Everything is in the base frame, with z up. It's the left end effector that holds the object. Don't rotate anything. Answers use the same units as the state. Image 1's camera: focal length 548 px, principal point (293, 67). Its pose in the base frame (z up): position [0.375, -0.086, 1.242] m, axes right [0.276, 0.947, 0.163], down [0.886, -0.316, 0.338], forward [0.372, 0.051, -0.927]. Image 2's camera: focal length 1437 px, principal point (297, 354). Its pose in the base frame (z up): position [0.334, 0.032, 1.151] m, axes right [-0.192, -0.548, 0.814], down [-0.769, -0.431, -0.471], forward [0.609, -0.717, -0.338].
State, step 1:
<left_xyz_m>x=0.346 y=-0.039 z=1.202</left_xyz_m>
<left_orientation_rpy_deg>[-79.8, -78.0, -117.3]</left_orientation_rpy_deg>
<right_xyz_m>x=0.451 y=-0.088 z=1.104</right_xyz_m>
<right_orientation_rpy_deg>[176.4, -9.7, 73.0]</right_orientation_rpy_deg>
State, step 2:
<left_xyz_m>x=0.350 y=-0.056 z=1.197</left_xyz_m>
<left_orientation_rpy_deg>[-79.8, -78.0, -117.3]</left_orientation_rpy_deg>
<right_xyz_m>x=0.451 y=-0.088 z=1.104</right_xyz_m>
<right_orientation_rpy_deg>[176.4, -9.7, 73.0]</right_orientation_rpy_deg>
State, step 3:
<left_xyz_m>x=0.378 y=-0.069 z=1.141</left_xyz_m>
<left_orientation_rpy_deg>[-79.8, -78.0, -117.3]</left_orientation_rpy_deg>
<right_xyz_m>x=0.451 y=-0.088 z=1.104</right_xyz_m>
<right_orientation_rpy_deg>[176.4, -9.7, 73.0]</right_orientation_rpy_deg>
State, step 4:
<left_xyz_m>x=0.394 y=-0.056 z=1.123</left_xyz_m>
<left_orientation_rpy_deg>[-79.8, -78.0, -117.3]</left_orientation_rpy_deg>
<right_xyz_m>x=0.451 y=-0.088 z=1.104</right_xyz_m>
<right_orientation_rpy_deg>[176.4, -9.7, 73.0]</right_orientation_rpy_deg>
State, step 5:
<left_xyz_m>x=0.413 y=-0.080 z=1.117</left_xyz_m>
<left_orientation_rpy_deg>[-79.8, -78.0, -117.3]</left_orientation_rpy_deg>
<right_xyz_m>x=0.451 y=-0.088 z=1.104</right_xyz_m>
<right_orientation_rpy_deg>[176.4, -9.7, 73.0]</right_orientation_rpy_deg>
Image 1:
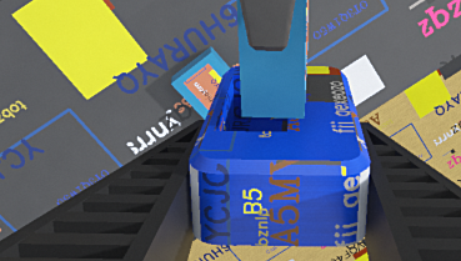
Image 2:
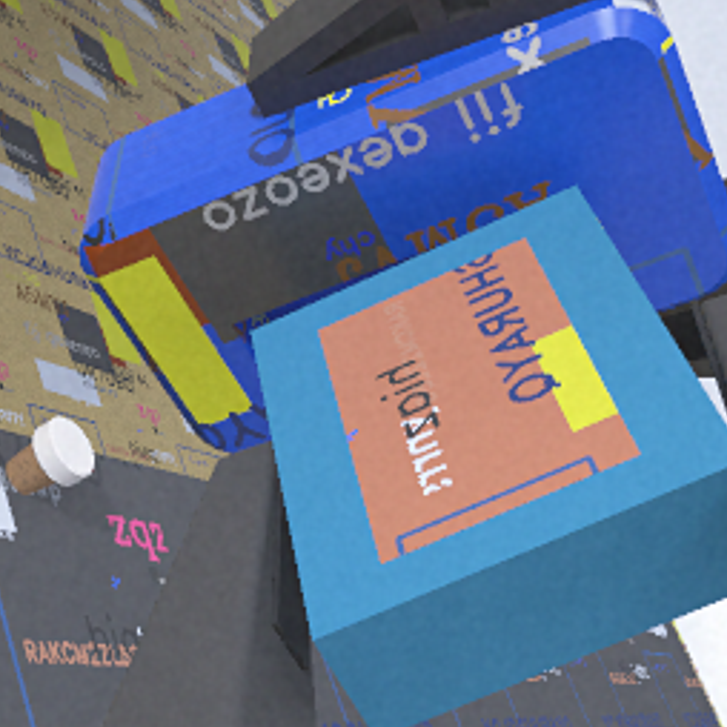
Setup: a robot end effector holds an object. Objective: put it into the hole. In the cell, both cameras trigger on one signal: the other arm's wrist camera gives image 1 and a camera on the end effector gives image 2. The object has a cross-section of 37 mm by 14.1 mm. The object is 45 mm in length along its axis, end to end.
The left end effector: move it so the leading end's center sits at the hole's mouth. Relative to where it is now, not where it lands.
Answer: x=0.006 y=-0.007 z=-0.004
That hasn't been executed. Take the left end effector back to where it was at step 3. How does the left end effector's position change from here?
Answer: x=-0.035 y=0.011 z=0.024
